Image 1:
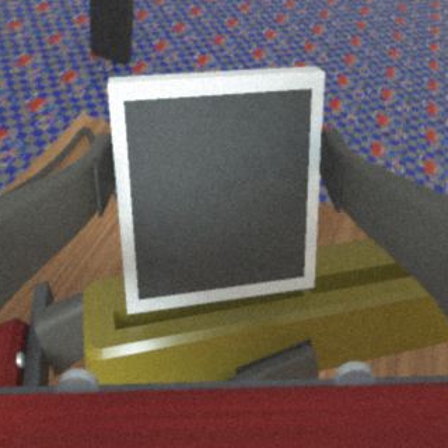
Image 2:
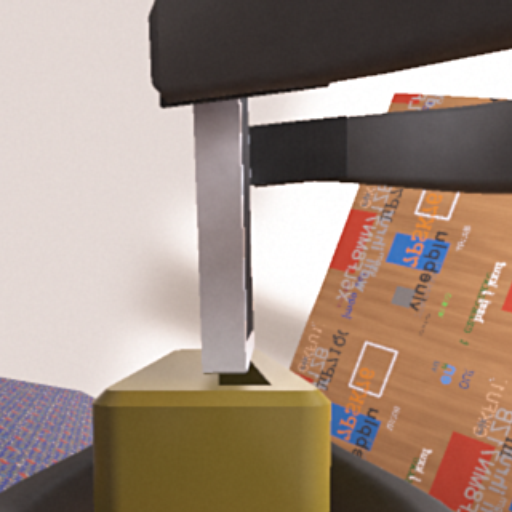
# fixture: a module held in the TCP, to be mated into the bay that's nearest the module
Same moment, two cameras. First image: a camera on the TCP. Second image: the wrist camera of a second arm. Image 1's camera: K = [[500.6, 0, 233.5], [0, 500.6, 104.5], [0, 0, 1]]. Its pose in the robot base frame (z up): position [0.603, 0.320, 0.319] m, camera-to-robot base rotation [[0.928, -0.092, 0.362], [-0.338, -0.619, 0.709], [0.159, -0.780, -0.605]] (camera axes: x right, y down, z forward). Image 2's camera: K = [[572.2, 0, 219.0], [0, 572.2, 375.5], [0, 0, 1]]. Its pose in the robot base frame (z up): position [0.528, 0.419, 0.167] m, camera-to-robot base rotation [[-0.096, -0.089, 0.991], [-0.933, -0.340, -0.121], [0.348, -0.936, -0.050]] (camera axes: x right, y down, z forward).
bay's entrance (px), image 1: (211, 303)
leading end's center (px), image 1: (222, 293)
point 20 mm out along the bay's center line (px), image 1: (212, 252)
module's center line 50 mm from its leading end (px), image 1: (220, 157)
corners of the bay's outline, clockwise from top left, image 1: (113, 311), (294, 280), (304, 295), (115, 330)
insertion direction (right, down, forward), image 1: [-0.03, 0.95, 0.32]
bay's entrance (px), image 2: (238, 369)
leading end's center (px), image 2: (234, 357)
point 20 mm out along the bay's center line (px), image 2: (238, 276)
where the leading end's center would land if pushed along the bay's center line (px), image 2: (234, 368)
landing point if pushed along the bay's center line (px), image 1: (222, 299)
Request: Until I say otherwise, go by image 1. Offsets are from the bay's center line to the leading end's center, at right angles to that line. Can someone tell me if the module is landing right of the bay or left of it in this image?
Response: It's landing right of it.
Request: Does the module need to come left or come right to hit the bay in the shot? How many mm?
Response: Left, 3.5 mm
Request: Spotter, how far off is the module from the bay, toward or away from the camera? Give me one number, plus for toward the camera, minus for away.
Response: -1.8 mm
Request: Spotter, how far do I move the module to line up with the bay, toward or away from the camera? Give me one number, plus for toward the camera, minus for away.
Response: +1.8 mm
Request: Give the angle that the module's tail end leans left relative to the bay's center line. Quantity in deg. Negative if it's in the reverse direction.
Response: +2
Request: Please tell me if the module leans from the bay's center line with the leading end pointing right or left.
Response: right
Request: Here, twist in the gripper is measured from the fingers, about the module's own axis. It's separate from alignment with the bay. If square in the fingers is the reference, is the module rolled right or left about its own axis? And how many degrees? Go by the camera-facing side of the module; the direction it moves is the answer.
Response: right, 10 degrees
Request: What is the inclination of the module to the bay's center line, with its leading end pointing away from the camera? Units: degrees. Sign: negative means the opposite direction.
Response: -1
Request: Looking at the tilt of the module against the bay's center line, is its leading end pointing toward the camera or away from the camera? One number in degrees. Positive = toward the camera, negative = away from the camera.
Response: +1
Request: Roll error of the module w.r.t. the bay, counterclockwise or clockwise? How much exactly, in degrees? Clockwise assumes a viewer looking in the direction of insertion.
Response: clockwise, 5 degrees
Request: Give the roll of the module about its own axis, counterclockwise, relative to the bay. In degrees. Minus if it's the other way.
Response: -5
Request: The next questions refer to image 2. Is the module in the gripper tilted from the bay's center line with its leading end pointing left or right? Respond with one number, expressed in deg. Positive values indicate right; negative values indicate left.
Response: +2
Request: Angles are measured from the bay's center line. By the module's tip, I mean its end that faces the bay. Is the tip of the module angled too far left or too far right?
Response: Too far right
